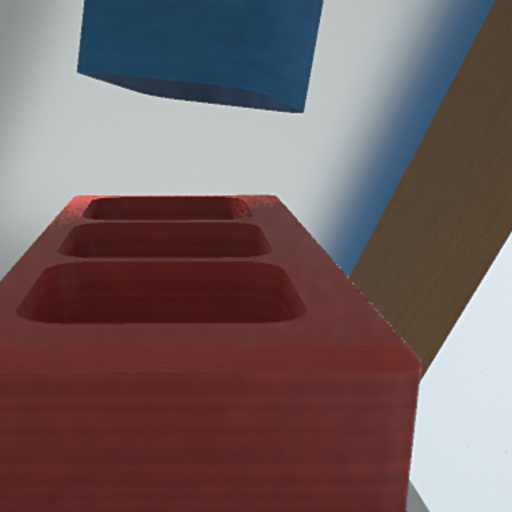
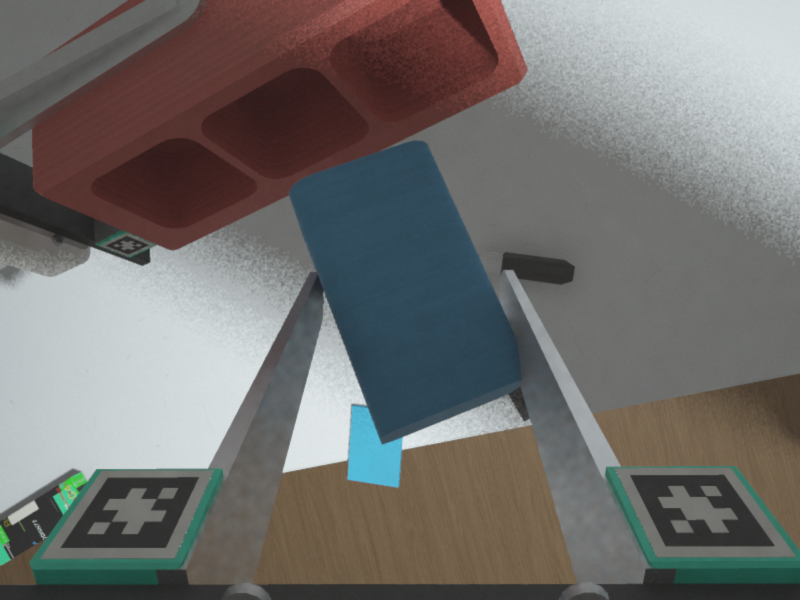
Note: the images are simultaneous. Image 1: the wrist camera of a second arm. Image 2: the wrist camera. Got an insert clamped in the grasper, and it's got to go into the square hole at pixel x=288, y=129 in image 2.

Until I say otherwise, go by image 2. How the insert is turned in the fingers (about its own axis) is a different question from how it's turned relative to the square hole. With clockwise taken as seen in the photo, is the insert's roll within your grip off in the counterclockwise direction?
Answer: No

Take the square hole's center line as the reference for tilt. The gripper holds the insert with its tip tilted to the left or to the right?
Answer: The tip is tilted to the left.

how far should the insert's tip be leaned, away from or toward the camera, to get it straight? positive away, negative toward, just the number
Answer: +5°

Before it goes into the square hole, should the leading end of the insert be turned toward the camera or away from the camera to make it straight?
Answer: away

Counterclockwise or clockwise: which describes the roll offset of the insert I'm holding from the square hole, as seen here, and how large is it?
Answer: Clockwise, 25°.

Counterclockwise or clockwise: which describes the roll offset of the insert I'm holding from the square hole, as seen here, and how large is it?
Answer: Clockwise, 25°.

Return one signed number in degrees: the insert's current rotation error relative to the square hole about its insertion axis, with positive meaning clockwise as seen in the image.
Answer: 25

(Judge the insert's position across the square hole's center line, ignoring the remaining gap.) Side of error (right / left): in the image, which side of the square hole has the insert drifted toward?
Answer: Right

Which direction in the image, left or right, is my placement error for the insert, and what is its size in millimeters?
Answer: Right, 16.5 mm

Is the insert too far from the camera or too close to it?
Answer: Too close to the camera, by 0.9 mm.
